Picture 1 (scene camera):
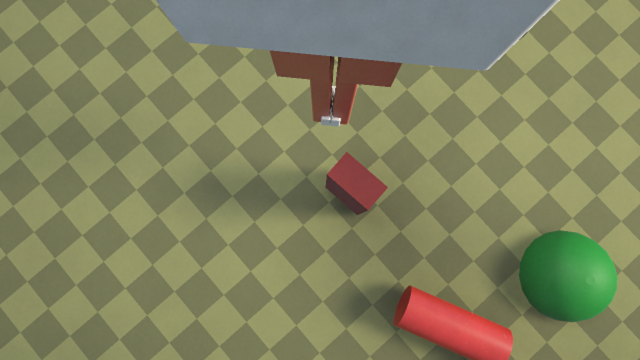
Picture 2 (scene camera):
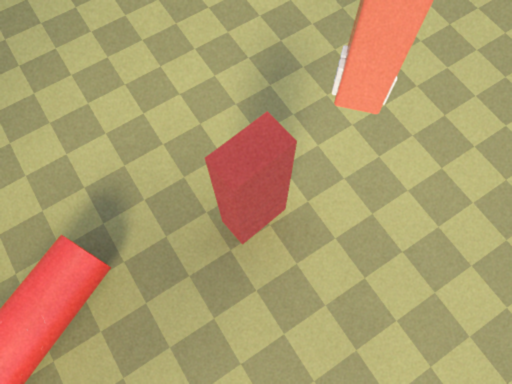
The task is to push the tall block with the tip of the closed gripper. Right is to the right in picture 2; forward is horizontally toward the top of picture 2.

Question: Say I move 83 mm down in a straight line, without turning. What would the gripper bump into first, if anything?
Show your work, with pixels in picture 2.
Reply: Path of the gripper's tip: (359, 88) to (326, 179)
Height above the table: 112 mm to 29 mm
Nothing is in the way.
Answer: Nothing
